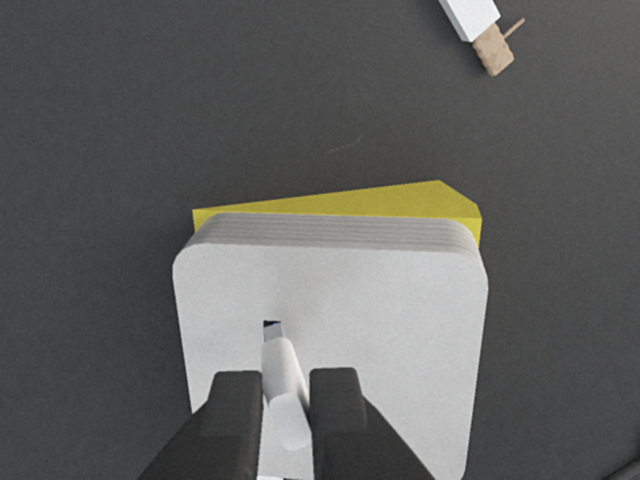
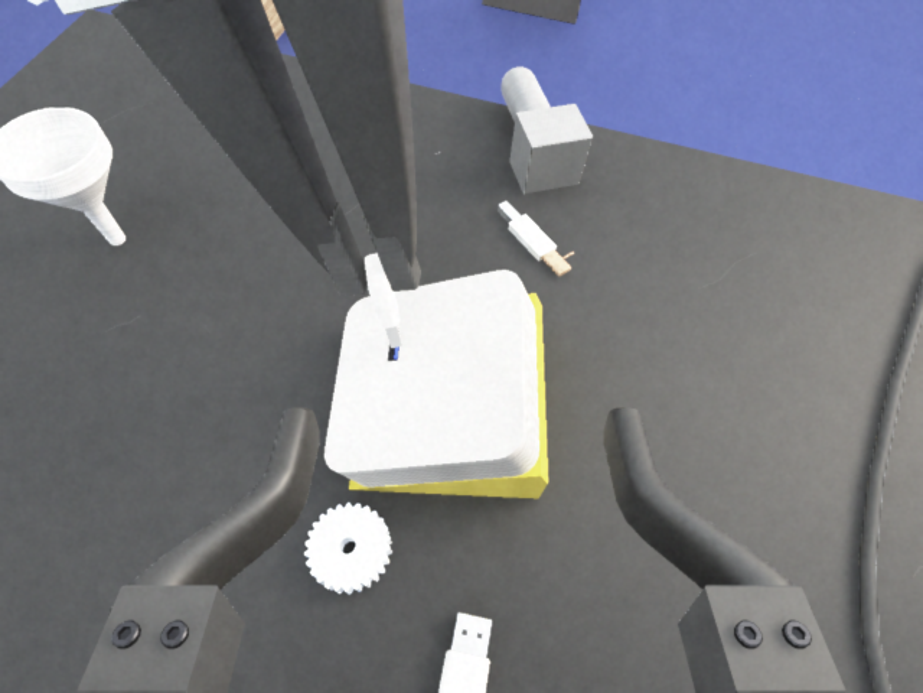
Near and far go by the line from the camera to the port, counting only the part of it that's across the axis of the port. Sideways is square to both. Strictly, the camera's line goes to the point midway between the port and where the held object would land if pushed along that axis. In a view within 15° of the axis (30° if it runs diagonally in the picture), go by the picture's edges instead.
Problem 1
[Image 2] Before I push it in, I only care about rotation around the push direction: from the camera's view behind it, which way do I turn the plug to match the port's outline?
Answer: Clockwise

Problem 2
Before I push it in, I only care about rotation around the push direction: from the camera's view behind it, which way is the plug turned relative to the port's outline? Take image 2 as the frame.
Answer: Counterclockwise

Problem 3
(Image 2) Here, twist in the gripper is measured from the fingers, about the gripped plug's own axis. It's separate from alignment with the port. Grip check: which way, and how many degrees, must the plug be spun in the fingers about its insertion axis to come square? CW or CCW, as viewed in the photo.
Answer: CW 17°

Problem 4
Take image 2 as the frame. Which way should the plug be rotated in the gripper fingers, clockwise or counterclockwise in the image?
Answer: Clockwise

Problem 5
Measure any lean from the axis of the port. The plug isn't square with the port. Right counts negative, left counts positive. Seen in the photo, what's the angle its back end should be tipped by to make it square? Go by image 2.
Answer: 19°

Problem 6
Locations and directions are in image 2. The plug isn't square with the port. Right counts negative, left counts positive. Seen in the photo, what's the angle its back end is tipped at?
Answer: -19°

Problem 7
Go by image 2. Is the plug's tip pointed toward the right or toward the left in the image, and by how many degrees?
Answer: Toward the left, 19°

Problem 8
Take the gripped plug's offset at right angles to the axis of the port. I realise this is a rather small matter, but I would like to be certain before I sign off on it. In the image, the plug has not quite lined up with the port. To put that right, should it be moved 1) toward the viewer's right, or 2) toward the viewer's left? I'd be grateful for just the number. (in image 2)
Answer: 2
